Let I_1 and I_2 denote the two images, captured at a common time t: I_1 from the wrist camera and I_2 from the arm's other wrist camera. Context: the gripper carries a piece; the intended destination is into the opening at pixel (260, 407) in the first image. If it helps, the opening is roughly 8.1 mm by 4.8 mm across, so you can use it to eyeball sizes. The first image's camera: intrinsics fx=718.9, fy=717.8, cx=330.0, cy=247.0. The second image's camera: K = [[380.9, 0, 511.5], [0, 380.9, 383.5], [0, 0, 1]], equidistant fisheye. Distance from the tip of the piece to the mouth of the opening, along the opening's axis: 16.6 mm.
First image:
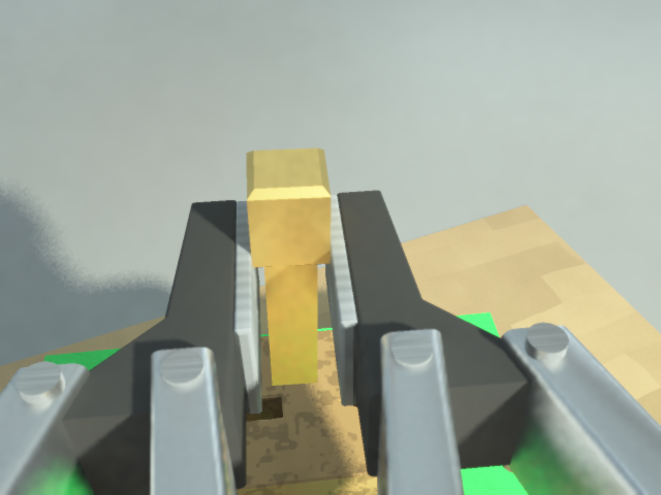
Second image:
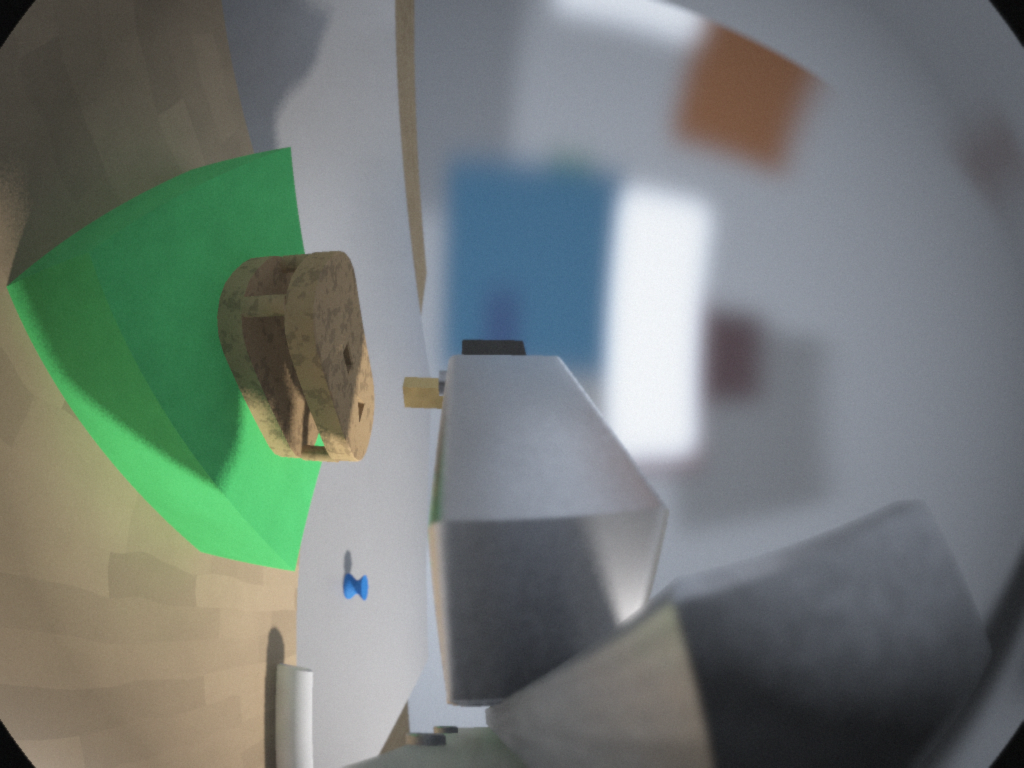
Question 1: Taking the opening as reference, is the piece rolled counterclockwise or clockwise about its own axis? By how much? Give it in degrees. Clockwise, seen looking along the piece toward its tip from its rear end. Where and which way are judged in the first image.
clockwise, 2°
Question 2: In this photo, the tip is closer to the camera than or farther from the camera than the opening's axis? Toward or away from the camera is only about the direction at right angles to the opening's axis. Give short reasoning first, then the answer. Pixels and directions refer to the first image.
The first image: tip at x=294, y=374, opening at x=260, y=407
The second image: tip at x=404, y=392, opening at x=348, y=359
Let g be the gap along the axis, d the offset away from the first image's camera, and s the offset to the right in the first image
s ≈ 6.5 mm
In the first image it looks 4.7 mm out along the axis: 0.59 g + 0.81 d - 0.03 s = 4.7
In the second image it looks 15.6 mm out along the axis: 0.95 g + 0.24 d + 0.2 s = 15.6
Solving: g = 16.6 mm, d = -6.0 mm
Answer: closer
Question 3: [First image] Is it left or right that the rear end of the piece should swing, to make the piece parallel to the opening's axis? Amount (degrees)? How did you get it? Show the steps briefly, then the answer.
Tip at x=294, y=374
30 mm back along its center line: x=289, y=239
If it were straight, that would be at x=283, y=239
The difference has a component of 5.8 px right
At about 7.12 px/mm, that's 5.8 / 7.12 = 0.8 mm
Its rear end leans asin(0.8 / 30) = 2° that way, so its tip points left
Answer: left, 2°
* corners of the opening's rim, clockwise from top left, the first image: x=239, y=399, x=281, y=395, x=283, y=416, x=239, y=420
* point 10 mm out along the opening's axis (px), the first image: x=256, y=374
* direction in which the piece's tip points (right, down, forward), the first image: [-0.01, 0.75, 0.66]
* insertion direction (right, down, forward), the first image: [0.02, 0.75, 0.67]
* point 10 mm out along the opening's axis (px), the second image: x=382, y=359
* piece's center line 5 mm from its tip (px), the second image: x=422, y=392
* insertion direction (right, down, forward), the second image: [-0.99, -0.01, -0.11]
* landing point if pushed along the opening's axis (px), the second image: x=348, y=391
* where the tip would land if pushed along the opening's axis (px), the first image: x=298, y=430
